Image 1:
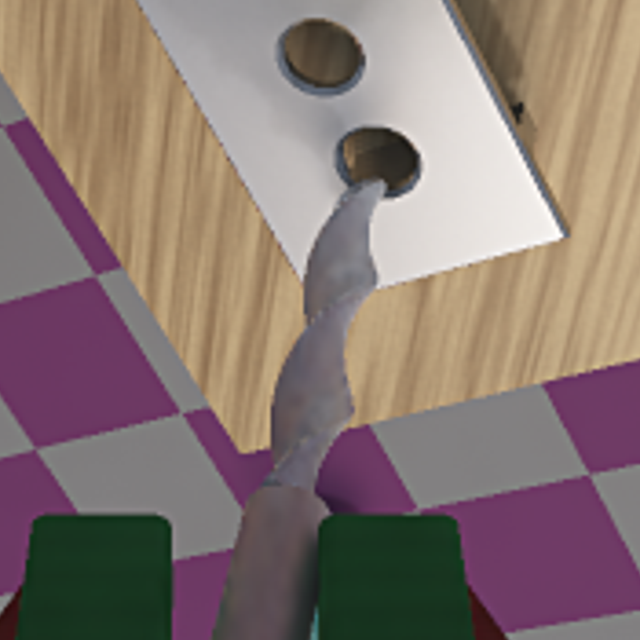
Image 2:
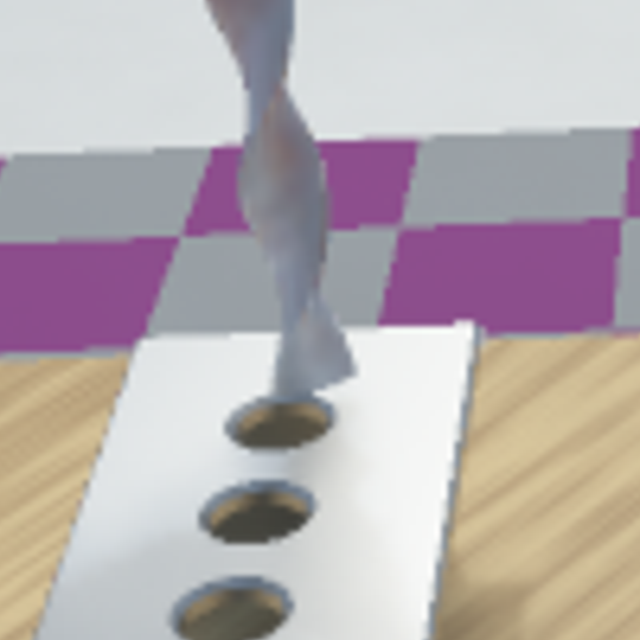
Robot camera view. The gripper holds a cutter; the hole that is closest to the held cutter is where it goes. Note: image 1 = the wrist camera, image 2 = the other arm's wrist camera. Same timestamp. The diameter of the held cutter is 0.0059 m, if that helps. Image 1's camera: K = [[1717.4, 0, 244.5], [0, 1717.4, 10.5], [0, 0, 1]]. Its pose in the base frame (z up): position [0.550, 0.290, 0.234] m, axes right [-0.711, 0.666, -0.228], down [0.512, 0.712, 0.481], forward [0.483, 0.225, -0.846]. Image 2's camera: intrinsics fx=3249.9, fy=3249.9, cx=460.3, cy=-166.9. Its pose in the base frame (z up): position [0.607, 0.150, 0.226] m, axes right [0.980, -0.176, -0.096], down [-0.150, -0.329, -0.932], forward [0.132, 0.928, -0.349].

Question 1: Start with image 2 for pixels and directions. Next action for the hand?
Move the cutter 2.6 mm left and 1.3 mm toward the camera. Then guide it straight in.
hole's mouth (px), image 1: (378, 163)
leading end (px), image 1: (359, 199)
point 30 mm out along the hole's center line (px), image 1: (306, 406)
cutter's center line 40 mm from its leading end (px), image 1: (277, 563)
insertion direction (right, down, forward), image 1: [0.23, -0.48, 0.85]
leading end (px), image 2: (314, 382)
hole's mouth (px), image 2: (280, 421)
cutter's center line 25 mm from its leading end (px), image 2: (256, 35)
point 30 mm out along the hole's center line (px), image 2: (225, 4)
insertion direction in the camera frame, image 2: [0.10, 0.93, 0.35]
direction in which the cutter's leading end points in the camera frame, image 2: [0.13, 0.94, 0.33]
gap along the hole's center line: 1.8 mm
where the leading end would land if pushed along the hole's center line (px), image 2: (317, 406)
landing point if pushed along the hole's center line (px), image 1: (363, 186)
